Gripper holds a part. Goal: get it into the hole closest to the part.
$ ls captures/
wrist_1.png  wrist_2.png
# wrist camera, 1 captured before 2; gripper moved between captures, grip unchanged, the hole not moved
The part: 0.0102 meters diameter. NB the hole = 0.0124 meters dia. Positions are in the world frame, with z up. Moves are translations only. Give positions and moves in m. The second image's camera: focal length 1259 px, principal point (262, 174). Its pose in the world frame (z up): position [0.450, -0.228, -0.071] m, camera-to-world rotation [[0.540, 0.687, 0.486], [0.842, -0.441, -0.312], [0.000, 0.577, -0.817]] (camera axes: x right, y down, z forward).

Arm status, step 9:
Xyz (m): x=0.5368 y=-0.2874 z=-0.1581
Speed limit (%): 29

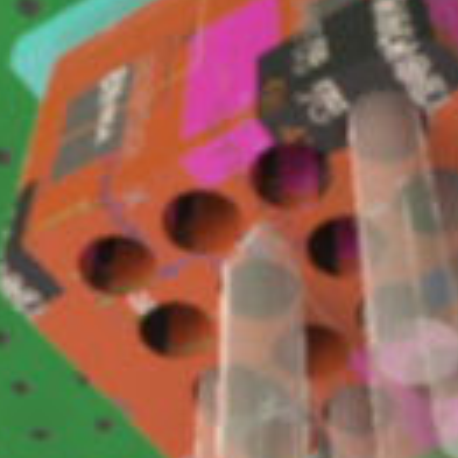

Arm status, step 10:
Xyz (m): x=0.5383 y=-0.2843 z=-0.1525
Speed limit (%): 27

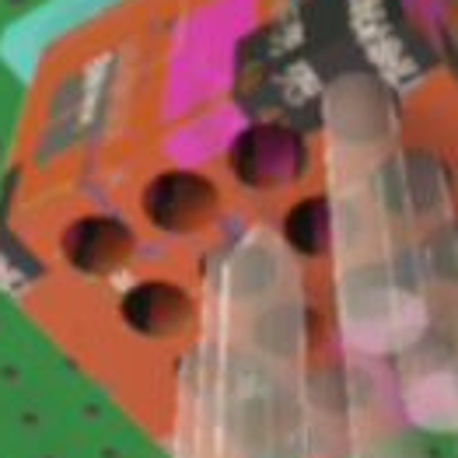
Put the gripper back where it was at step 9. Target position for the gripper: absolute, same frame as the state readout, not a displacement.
x=0.5368 y=-0.2874 z=-0.1581
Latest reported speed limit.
27%
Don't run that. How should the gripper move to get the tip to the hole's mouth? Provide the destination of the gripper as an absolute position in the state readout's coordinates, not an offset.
x=0.5391 y=-0.2838 z=-0.1710
